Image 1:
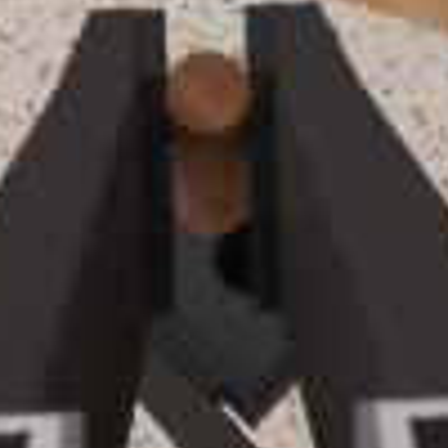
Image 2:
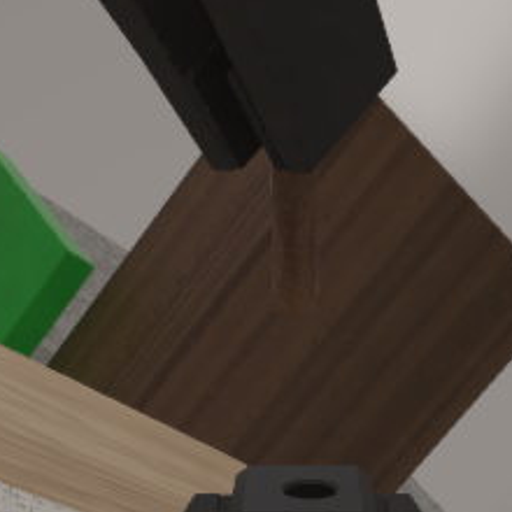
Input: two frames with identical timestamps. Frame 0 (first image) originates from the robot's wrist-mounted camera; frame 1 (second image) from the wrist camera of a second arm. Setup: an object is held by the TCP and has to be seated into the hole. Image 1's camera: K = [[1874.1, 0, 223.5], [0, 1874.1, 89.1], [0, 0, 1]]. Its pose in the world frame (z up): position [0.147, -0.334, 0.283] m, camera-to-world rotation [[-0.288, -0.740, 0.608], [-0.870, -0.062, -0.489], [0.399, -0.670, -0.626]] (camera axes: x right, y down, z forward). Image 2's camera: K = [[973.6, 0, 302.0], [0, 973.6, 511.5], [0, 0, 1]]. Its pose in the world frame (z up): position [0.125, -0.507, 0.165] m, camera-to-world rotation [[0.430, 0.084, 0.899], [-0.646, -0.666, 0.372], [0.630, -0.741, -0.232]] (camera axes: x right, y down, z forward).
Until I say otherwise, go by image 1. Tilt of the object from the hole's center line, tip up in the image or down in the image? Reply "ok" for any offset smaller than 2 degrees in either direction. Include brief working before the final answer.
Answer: Tip at (211, 203)
30 mm back along its center line: (208, 134)
If it were straight, that would be at (209, 138)
The difference has a component of 4.1 px up in the image
At about 10.93 px/mm, that's 4.1 / 10.93 = 0.4 mm
Its rear end leans asin(0.4 / 30) = 1° that way, so its tip points down in the image
Answer: ok
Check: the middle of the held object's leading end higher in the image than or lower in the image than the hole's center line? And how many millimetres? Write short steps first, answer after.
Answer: Tip at (211, 203), hole at (251, 256)
Gap along the axis ≈ 28.1 mm
Pushed straight in, it lands at (213, 249)
Its miss has a component of 6.8 px up in the image
Scale that way ≈ 8.32 px/mm
Offset = 6.8 / 8.32 = 0.8 mm
Answer: 0.8 mm higher
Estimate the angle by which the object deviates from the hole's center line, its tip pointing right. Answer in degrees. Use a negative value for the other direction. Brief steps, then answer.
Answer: Tip at (211, 203)
30 mm back along its center line: (208, 134)
If it were straight, that would be at (209, 138)
The difference has a component of 0.2 px left
At about 11.23 px/mm, that's 0.2 / 11.23 = 0.0 mm
Its rear end leans asin(0.0 / 30) = 0° that way
Answer: 0
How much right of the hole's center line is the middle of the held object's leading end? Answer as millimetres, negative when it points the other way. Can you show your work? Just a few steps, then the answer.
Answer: Tip at (211, 203), hole at (251, 256)
Gap along the axis ≈ 28.1 mm
Pushed straight in, it lands at (213, 249)
Its miss has a component of 38.3 px left
Scale that way ≈ 8.41 px/mm
Offset = 38.3 / 8.41 = 4.6 mm
Answer: -4.6
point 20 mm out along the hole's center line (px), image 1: (253, 225)
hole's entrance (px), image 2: (310, 488)
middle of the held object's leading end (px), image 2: (294, 309)
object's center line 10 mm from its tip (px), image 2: (294, 243)
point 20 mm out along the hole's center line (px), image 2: (310, 366)
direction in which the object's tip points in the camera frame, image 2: [-0.01, 0.94, 0.35]
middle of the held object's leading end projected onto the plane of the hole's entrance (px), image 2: (294, 480)
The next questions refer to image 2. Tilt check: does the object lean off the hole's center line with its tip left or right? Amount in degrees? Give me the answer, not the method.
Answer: 1 degree left
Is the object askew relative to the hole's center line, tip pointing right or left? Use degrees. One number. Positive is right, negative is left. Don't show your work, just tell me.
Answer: -1
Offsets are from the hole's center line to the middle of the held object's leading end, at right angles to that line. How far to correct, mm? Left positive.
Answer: -2.6 mm
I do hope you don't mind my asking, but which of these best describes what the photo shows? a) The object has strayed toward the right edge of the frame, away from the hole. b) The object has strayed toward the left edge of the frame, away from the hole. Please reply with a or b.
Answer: b
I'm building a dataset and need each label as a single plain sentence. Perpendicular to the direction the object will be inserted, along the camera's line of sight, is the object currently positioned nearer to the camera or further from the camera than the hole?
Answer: It is positioned further from the camera.
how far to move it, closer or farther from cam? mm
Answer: closer, 3.9 mm
